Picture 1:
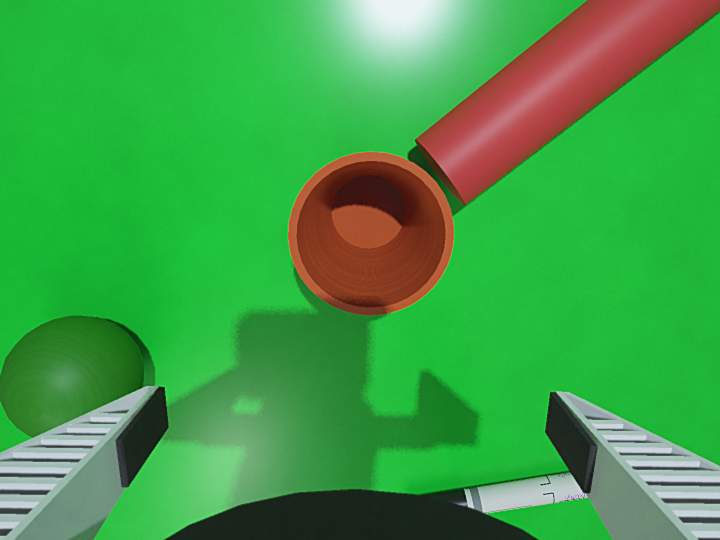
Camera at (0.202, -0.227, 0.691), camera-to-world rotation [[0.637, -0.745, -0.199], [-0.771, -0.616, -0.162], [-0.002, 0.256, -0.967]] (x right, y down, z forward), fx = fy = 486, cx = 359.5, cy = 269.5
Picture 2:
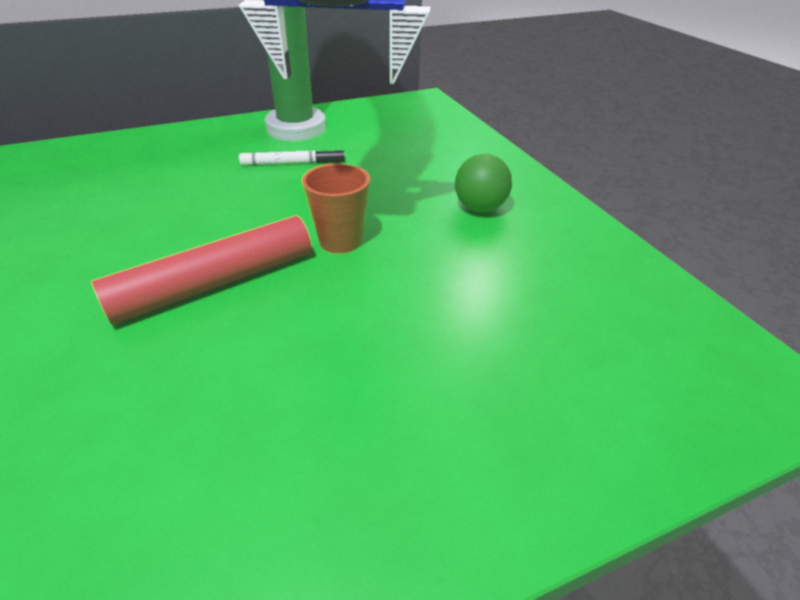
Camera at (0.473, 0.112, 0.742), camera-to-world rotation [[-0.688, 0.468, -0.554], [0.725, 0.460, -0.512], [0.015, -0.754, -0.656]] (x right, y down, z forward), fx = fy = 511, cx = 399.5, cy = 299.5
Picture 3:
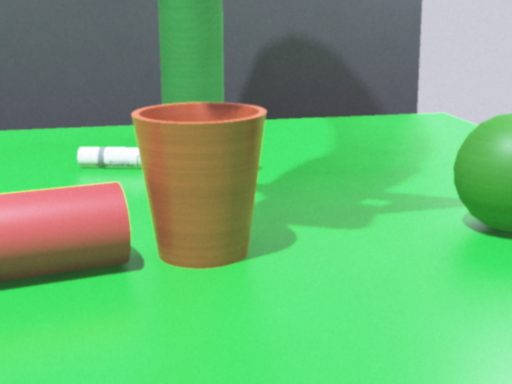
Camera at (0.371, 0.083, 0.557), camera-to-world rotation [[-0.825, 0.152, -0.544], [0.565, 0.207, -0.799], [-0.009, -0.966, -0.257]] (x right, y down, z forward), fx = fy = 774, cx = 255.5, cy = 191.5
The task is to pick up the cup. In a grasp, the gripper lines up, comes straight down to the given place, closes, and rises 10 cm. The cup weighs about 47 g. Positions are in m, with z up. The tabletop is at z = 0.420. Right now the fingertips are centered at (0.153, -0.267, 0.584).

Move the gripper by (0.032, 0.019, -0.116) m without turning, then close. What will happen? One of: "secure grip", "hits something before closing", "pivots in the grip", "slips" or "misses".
secure grip

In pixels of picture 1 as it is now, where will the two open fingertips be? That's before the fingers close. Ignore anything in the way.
(269, 199) and (473, 202)
